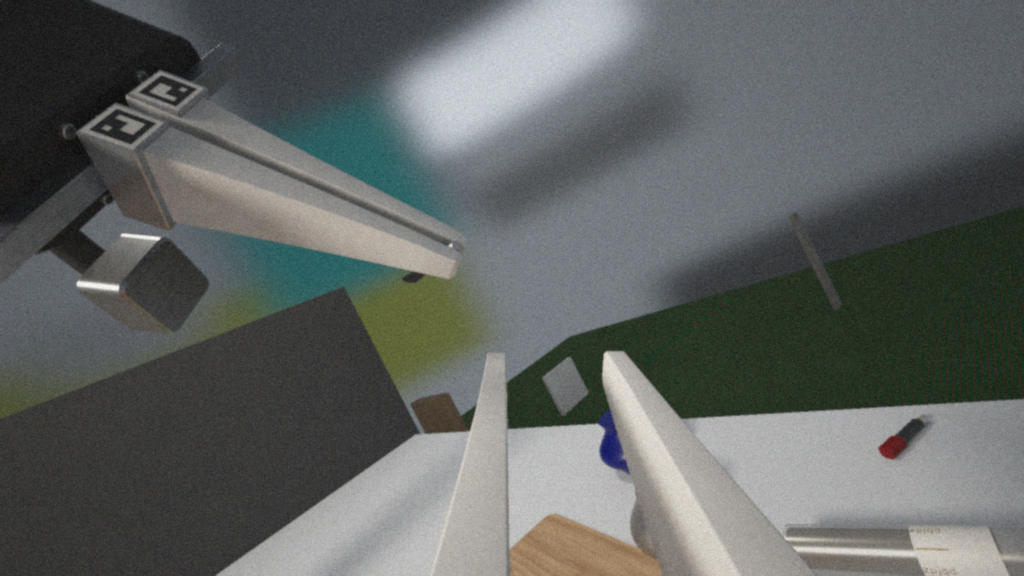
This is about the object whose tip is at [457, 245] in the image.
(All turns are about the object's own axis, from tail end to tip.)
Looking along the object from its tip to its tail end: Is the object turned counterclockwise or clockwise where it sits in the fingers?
Counterclockwise

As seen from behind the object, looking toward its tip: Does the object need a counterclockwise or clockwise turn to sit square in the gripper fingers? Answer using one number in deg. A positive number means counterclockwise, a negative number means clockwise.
27.0

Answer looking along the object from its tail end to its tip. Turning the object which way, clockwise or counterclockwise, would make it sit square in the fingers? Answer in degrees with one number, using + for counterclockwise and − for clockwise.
27.0
